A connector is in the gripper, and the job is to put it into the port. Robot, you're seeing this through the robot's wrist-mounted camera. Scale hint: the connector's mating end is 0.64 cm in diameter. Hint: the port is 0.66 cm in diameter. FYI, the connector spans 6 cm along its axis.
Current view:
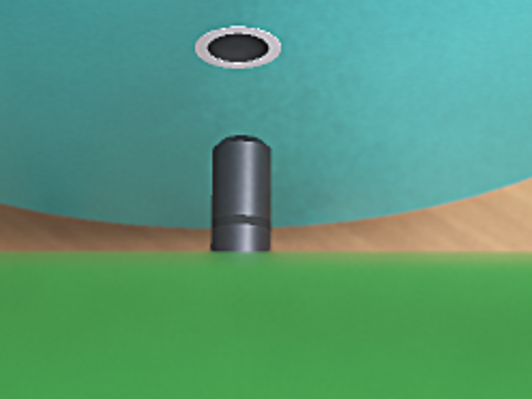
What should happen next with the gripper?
Swing the connector's tail end 5 degrees closer to the camera, pivoting on its tip. Move the connector 3.1 mm closer to the camera. Then guide it straight in.
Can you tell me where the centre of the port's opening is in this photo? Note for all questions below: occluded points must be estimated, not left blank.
(238, 48)
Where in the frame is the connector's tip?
(242, 142)
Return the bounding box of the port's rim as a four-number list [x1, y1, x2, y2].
[207, 33, 268, 62]
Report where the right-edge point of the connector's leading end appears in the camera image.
(263, 142)
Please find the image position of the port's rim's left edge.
(207, 48)
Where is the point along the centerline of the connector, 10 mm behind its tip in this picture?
(241, 231)
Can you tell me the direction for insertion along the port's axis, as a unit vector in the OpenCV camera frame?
[-0.04, -0.95, 0.32]
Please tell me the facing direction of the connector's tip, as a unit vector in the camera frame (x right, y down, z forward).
[0.00, -0.97, 0.24]
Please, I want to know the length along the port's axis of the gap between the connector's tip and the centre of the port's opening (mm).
9.7 mm
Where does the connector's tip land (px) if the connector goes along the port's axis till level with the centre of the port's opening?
(240, 61)
